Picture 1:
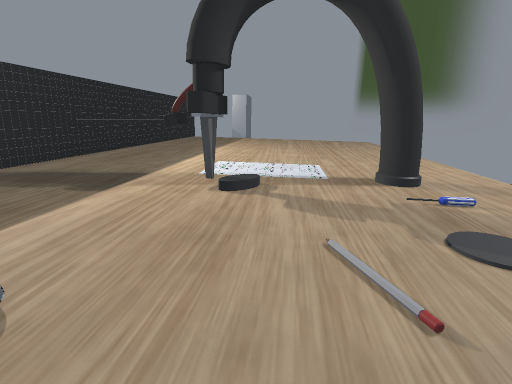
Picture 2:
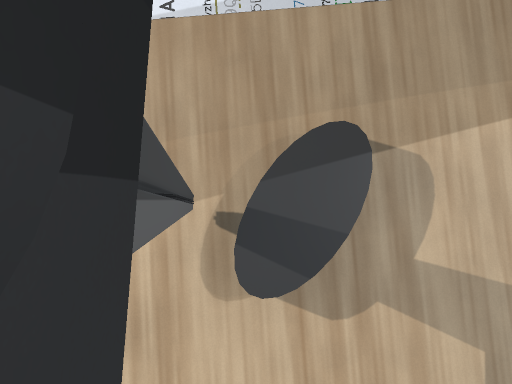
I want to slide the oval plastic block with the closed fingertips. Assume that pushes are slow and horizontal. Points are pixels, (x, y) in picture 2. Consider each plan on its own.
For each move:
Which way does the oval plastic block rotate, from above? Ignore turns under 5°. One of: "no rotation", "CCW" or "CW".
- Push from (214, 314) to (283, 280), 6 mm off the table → CCW
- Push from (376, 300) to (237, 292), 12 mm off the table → CW
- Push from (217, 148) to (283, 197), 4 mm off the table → no rotation
